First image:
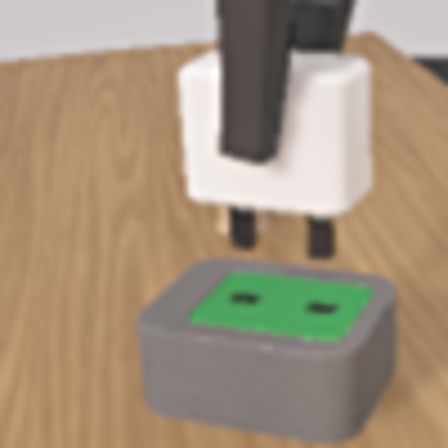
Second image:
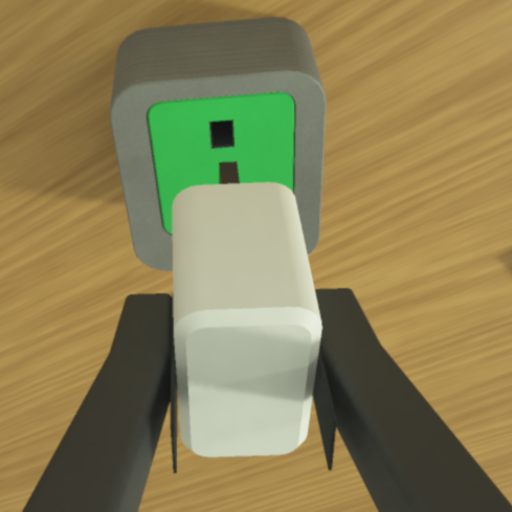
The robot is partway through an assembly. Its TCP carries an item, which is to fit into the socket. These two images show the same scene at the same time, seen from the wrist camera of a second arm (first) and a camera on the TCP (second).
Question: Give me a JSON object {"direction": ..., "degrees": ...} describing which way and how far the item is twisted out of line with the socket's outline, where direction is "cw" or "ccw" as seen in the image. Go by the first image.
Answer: {"direction": "cw", "degrees": 3}

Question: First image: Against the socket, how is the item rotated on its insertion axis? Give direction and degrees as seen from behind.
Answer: Clockwise 3°
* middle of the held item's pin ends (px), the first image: (282,252)
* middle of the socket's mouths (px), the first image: (282,303)
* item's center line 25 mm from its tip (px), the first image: (278,161)
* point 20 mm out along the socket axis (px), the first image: (280,233)
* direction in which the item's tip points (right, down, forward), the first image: [0.06, 0.88, 0.47]
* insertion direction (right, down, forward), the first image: [0.06, 0.88, 0.47]
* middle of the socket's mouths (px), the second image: (224,170)
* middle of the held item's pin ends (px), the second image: (227,208)
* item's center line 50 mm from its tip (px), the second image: (246,391)
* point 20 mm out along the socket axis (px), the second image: (228,225)
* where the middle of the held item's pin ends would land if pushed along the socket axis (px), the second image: (224,169)
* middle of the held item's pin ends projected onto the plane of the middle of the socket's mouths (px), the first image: (283,303)
